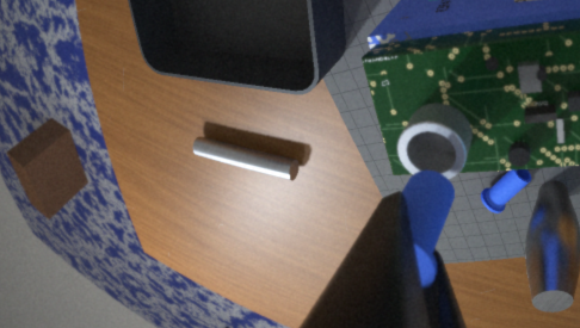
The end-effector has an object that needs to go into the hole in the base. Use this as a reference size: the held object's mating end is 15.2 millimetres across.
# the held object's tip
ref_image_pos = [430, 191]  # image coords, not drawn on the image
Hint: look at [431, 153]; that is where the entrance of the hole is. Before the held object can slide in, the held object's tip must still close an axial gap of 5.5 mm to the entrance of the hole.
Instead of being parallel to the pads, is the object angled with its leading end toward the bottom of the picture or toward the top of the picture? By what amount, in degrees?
down, 3°
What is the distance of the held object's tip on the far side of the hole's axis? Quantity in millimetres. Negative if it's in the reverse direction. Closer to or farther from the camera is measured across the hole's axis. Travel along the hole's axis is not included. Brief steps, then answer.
Leading end at [430, 191], hole at [431, 153]
Gap along the axis ≈ 5.5 mm
Pushed straight in, it lands at [434, 180]
Its miss has a component of 24.2 px to the far side
Scale that way ≈ 2.57 px/mm
Offset = 24.2 / 2.57 = 9.4 mm
Answer: 9.4
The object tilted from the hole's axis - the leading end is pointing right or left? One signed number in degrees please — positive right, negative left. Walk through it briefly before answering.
Leading end at [430, 191]
10 mm back along its center line: [421, 210]
If it were straight, that would be at [422, 211]
The difference has a component of 1.8 px left
At about 3.46 px/mm, that's 1.8 / 3.46 = 0.5 mm
Its tail end leans asin(0.5 / 10) = 3° that way, so its leading end points right
Answer: 3
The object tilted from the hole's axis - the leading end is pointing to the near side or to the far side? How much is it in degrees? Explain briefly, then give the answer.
If it were straight, the object would be seen about 40° from end-on
It's seen about 38° from end-on
Its tail end leans 40 - 38 = 2° to the near side, so its leading end points to the far side
Answer: far side, 2°
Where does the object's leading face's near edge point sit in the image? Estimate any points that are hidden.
[438, 172]
